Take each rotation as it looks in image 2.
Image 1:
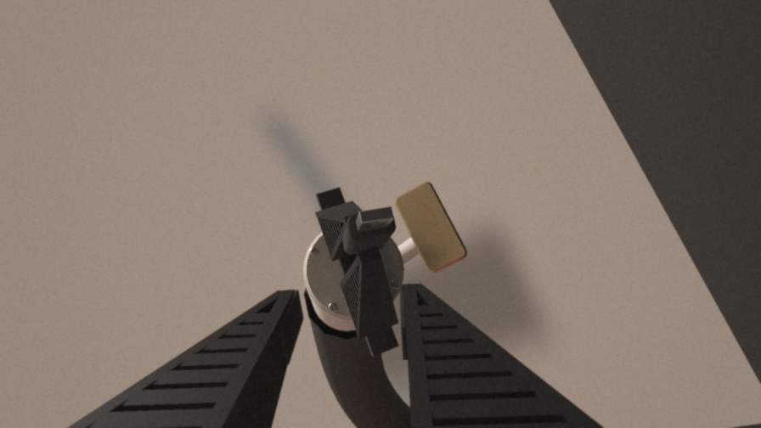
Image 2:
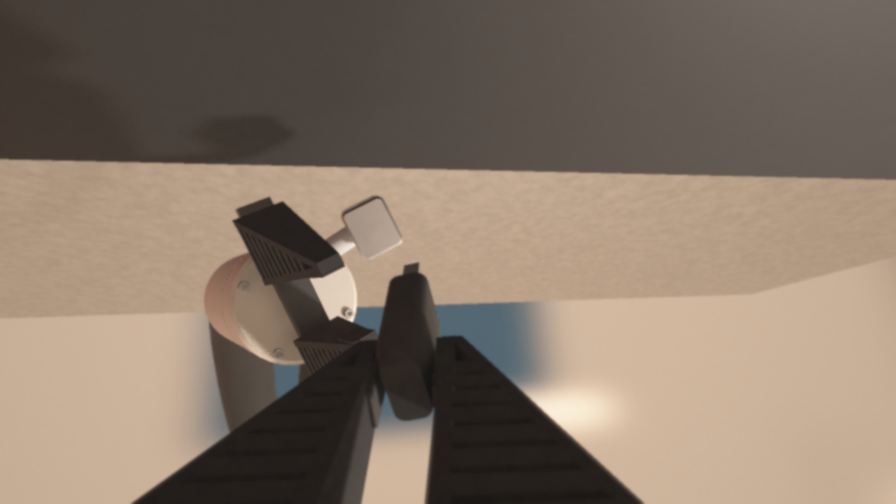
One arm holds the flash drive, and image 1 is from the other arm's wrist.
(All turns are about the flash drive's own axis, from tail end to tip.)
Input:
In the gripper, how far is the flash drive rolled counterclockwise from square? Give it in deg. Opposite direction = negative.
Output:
8

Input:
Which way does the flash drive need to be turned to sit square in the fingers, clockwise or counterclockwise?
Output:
clockwise

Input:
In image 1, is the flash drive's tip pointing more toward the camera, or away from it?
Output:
toward
